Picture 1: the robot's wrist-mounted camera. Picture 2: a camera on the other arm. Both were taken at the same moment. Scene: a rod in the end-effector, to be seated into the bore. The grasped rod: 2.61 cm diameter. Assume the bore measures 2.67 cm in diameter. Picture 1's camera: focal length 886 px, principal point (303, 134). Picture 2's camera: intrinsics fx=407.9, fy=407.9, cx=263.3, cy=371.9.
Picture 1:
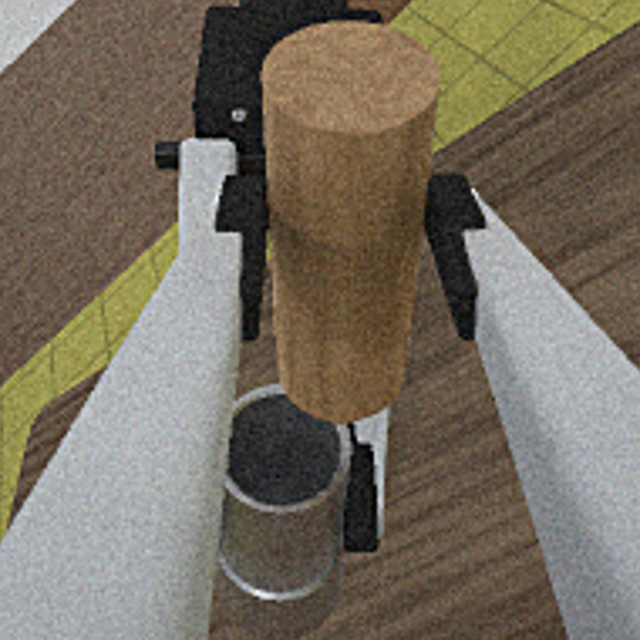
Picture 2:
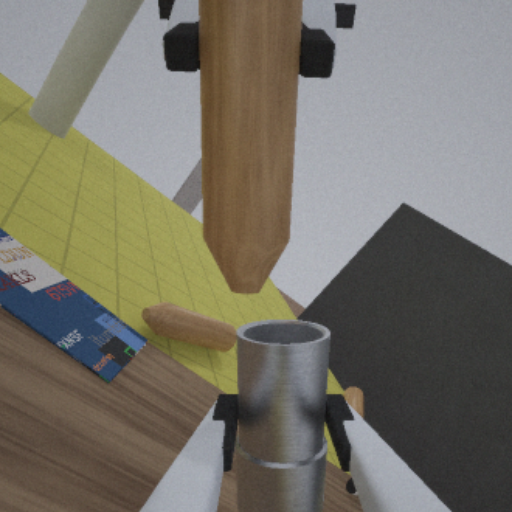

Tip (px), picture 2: (245, 291)
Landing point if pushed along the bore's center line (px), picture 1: (336, 437)
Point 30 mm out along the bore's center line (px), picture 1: (283, 368)
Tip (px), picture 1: (339, 404)
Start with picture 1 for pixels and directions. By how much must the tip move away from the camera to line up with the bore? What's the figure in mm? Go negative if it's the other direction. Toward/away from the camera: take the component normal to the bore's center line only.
-2.6
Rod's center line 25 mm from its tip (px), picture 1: (341, 337)
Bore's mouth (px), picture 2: (283, 331)
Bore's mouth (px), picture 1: (282, 444)
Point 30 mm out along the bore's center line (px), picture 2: (284, 236)
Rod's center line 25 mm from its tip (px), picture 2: (247, 205)
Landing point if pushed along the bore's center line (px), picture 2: (246, 332)
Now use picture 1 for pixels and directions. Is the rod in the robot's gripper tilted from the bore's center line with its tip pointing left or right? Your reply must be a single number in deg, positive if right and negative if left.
2
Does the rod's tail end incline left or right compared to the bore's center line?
Left
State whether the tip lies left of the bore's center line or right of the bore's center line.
Right
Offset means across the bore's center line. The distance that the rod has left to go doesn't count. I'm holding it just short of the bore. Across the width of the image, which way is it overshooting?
To the right.
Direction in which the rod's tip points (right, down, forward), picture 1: [0.01, 0.74, 0.67]
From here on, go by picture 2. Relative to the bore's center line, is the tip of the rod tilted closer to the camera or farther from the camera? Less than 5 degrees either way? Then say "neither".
neither
